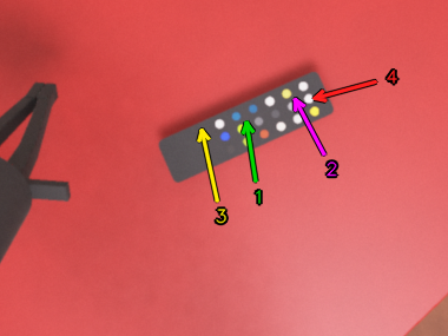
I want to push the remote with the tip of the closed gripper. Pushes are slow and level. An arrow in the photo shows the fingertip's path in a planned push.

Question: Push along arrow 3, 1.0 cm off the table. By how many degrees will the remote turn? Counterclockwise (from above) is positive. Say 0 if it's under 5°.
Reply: -25

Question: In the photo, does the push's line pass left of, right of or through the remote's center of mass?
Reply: Left of it

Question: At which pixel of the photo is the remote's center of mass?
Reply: (246, 126)

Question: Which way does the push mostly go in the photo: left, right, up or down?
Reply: up

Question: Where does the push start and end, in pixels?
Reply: From (217, 200) to (201, 130)
